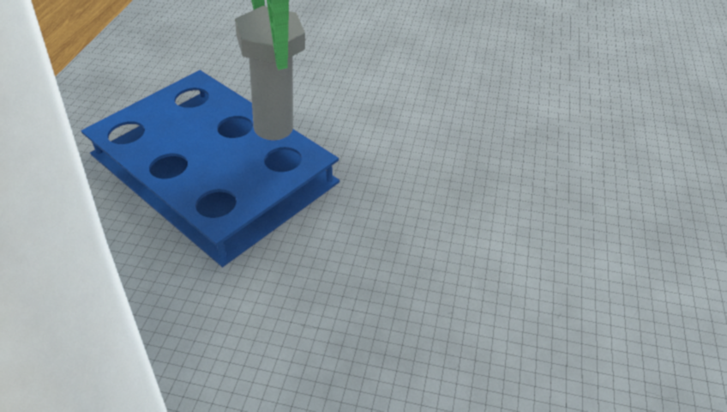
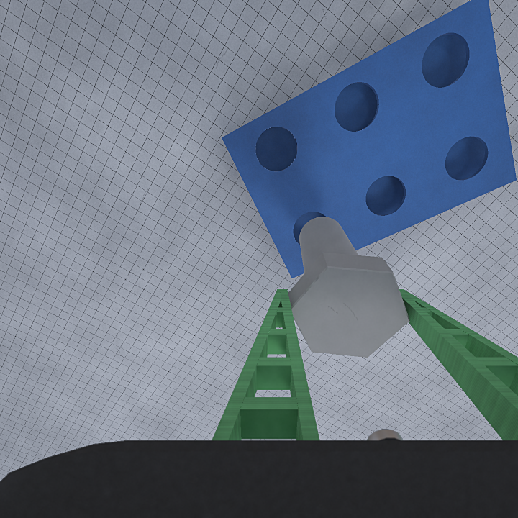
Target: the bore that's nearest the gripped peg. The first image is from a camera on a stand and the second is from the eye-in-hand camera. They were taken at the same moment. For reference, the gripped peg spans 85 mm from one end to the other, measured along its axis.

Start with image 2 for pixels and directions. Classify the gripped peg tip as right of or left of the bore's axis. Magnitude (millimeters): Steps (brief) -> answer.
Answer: Leading end at [320, 236], bore at [312, 230]
Gap along the axis ≈ 30.3 mm
Pushed straight in, it lands at [312, 224]
Its miss has a component of 0.2 px right
Scale that way ≈ 1.34 px/mm
Offset = 0.2 / 1.34 = 0.1 mm
Answer: 0.1 mm right
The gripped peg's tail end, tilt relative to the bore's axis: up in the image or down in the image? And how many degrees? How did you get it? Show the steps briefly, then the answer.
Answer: Leading end at [320, 236]
50 mm back along its center line: [333, 272]
If it were straight, that would be at [342, 267]
The difference has a component of 5.5 px down in the image
At about 1.9 px/mm, that's 5.5 / 1.9 = 2.9 mm
Its tail end leans asin(2.9 / 50) = 3° that way, so its leading end points up in the image
Answer: 3 degrees down
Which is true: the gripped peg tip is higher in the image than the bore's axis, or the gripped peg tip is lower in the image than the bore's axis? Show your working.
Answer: Leading end at [320, 236], bore at [312, 230]
Gap along the axis ≈ 30.3 mm
Pushed straight in, it lands at [312, 224]
Its miss has a component of 5.4 px up in the image
Scale that way ≈ 1.3 px/mm
Offset = 5.4 / 1.3 = 4.2 mm
Answer: higher
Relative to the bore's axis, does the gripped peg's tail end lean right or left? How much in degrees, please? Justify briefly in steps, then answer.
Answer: Leading end at [320, 236]
50 mm back along its center line: [333, 272]
If it were straight, that would be at [342, 267]
The difference has a component of 7.6 px left
At about 2.06 px/mm, that's 7.6 / 2.06 = 3.7 mm
Its tail end leans asin(3.7 / 50) = 4° that way, so its leading end points right
Answer: 4 degrees left
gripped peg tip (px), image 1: [273, 128]
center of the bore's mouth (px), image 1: [282, 159]
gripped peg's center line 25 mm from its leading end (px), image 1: [272, 101]
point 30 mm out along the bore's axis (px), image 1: [279, 128]
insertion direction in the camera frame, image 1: [0.00, 0.69, 0.72]
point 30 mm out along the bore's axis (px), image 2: [320, 242]
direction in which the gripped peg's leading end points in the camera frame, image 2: [0.07, -0.42, 0.91]
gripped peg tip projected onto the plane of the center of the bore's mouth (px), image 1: [277, 160]
